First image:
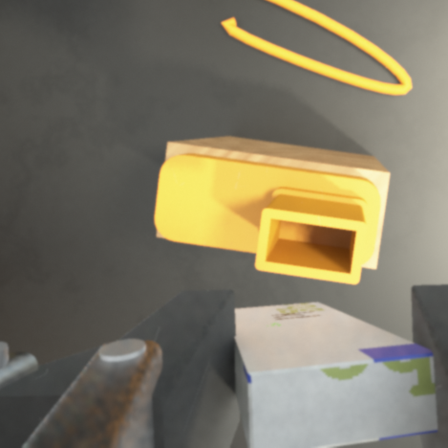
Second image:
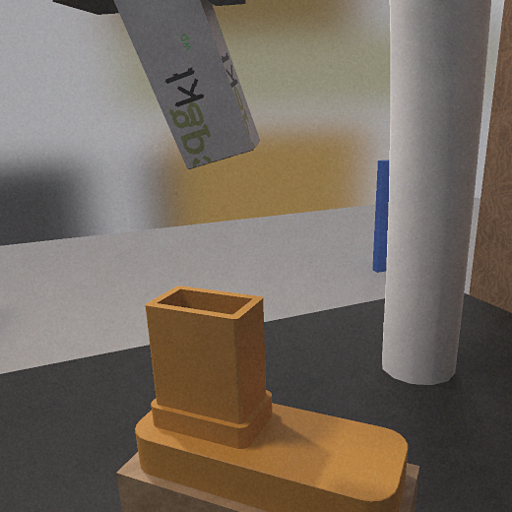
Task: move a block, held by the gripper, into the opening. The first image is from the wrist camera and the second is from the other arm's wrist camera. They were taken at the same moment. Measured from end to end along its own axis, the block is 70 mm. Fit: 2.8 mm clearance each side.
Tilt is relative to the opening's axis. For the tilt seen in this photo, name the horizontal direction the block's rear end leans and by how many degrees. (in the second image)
Left, 19°
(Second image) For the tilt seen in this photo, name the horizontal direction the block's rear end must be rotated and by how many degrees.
Right, 19°
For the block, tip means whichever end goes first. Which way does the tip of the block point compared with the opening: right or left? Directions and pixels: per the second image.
Right
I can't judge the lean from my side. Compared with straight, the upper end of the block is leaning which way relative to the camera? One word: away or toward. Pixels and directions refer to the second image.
toward
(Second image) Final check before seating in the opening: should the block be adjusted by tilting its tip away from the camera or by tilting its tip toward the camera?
It should be adjusted by tilting its tip 7° toward the camera.
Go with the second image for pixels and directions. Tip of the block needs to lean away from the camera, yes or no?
No
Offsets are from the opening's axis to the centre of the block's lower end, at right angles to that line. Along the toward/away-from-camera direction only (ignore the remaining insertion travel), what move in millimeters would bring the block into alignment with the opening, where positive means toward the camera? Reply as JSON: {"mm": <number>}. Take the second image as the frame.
{"mm": 5.7}
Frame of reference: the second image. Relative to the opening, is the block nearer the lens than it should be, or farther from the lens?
Farther
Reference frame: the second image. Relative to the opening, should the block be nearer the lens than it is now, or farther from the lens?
Nearer
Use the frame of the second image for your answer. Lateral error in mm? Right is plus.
9.2 mm
